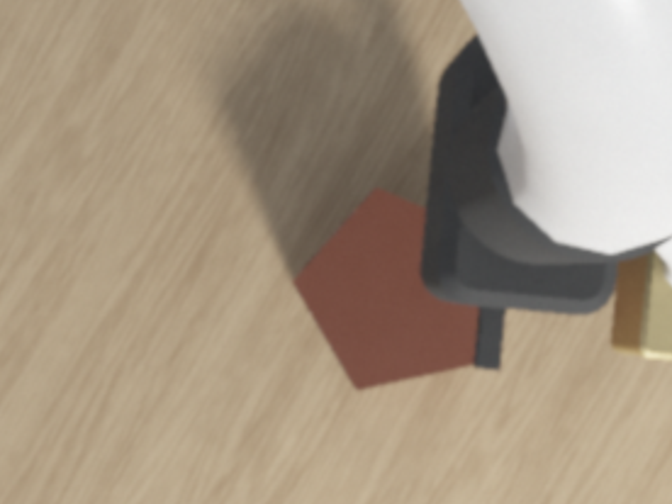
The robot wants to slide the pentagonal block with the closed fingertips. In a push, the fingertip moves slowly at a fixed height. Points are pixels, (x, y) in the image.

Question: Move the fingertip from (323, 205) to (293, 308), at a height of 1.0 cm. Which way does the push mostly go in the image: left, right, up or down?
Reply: down

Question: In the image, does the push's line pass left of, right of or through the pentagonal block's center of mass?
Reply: Left of it

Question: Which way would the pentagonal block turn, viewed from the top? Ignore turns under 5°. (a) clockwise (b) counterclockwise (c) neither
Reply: b
